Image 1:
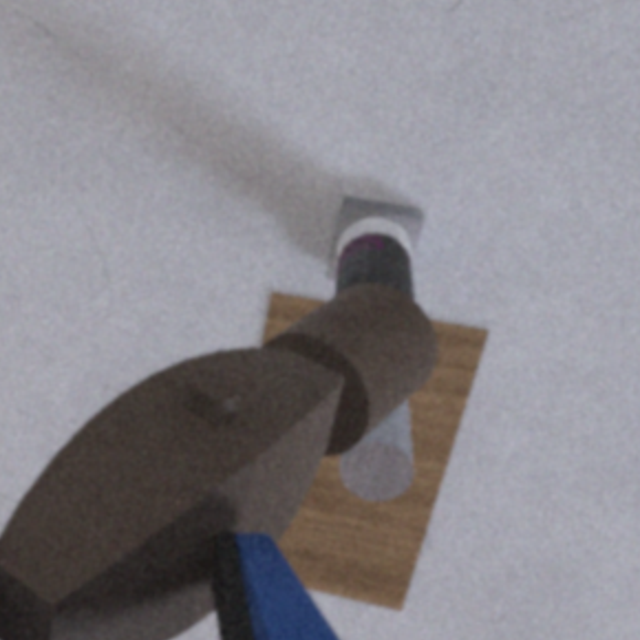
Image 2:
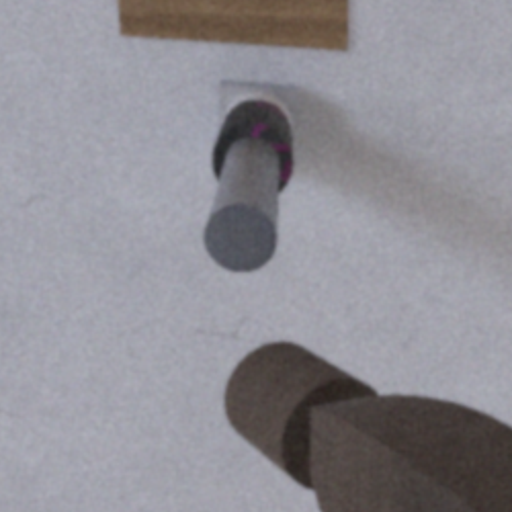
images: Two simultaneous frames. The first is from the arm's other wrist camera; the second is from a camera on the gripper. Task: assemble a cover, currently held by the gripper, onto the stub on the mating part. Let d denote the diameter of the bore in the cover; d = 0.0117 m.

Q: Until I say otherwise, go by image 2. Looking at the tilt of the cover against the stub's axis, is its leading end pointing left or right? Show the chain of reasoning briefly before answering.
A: Leading end at (274, 392)
30 mm back along its center line: (373, 461)
If it were straight, that would be at (272, 493)
The difference has a component of 99.8 px right
At about 7.65 px/mm, that's 99.8 / 7.65 = 13.0 mm
Its rear end leans asin(13.0 / 30) = 26° that way, so its leading end points left
Answer: left
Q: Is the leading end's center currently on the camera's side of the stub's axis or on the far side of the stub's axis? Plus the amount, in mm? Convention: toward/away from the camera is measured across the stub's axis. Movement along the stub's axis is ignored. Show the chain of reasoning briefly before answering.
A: Image 2: leading end at (274, 392), stub at (240, 238)
Image 1: leading end at (379, 340), stub at (376, 471)
Let g be the gap along the axis, d the offset away from image 2's camera, and s the offset to the right in image 2
s ≈ 6.9 mm
In image 2 it looks 23.1 mm out along the axis: 0.28 g + 0.96 d - 0.08 s = 23.1
In image 1 it looks -18.4 mm out along the axis: 0.53 g - 0.81 d - 0.26 s = -18.4
Solving: g = 4.4 mm, d = 23.4 mm
Answer: 23.4 mm to the far side
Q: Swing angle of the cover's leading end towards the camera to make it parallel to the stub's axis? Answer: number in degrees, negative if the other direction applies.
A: 7
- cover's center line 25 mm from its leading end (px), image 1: (285, 412)
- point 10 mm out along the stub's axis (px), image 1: (376, 508)
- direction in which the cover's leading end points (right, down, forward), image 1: [0.67, -0.37, 0.64]
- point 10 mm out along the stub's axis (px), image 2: (237, 258)
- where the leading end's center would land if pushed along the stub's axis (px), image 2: (275, 381)
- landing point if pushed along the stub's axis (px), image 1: (378, 327)
